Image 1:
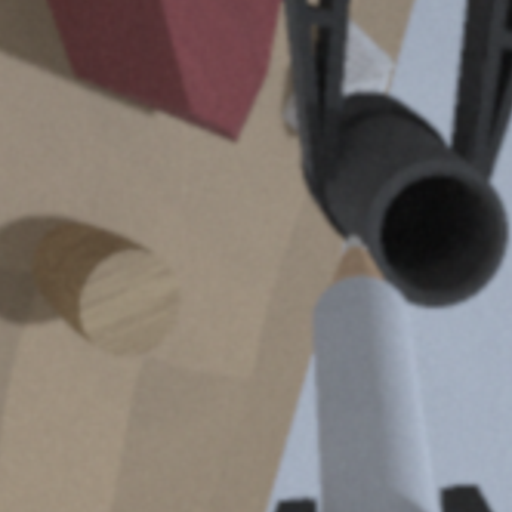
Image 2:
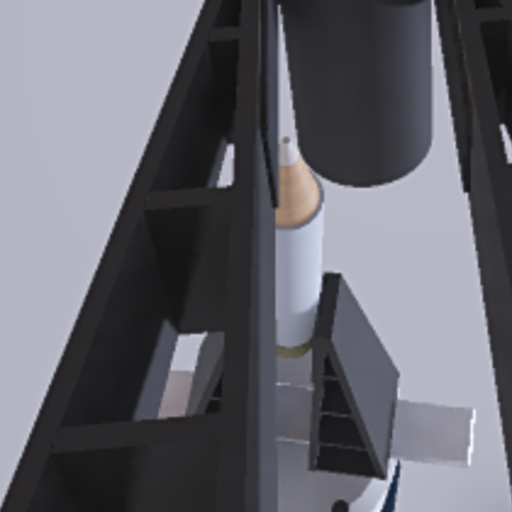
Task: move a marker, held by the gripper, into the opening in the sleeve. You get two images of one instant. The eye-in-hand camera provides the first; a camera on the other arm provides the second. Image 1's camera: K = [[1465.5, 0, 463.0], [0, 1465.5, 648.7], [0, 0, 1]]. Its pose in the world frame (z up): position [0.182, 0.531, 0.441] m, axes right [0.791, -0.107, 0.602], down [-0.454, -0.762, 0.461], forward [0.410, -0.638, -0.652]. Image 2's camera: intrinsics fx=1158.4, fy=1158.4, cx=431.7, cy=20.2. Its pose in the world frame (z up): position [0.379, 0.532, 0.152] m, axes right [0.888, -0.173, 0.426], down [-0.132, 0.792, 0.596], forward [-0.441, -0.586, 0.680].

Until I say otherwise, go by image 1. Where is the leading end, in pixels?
(353, 239)
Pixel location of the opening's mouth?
(437, 235)
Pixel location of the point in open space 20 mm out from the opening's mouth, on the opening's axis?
(468, 268)
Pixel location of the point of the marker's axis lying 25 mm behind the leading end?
(362, 334)
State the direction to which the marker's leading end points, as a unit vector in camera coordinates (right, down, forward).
[-0.10, -0.68, 0.73]
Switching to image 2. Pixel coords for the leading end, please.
(286, 140)
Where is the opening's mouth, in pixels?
(365, 134)
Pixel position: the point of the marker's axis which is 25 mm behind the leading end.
(287, 204)
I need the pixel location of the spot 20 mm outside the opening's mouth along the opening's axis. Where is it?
(370, 216)
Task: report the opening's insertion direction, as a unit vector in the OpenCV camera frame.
[-0.01, -0.73, -0.68]
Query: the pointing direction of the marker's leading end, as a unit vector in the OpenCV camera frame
[0.10, -0.52, -0.85]
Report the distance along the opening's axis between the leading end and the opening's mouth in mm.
1.3 mm
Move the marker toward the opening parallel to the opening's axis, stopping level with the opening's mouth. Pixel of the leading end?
(285, 134)
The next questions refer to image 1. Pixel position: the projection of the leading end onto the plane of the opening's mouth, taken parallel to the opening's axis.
(351, 237)
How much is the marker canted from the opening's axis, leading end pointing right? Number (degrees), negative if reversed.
6
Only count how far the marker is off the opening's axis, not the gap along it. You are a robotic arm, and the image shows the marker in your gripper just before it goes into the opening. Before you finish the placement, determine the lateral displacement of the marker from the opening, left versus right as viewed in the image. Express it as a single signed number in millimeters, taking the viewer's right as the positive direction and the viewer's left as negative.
-12.1 mm
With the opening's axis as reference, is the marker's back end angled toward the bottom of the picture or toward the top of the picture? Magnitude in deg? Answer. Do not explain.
15° down
